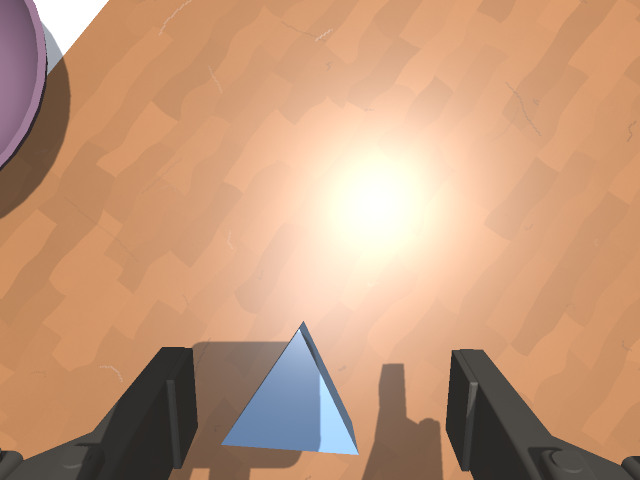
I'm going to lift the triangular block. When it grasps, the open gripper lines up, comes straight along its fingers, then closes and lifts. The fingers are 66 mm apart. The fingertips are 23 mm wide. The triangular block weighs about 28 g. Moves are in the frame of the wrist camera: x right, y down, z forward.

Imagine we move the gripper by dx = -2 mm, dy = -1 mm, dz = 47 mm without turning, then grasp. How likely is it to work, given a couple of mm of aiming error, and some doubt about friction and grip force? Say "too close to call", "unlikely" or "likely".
too close to call
